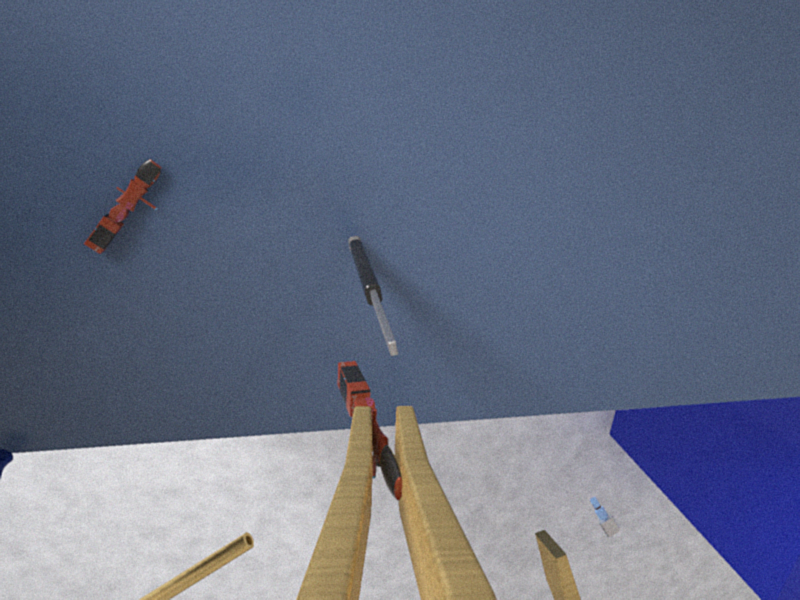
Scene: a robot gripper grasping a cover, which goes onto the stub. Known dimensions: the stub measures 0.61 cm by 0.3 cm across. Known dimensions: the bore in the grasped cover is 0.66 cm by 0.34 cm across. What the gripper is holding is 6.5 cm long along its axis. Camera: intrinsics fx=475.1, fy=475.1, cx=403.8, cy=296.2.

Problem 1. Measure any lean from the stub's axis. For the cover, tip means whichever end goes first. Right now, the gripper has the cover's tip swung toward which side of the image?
Left
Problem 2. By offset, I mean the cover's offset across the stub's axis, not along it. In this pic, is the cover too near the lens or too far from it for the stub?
Too far
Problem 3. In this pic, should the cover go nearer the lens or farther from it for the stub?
Nearer
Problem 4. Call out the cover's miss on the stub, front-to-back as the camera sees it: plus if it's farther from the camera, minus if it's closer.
+4.4 mm
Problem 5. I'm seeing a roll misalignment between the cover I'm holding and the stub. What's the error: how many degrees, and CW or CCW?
14° CW
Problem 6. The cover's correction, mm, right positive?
19.8 mm
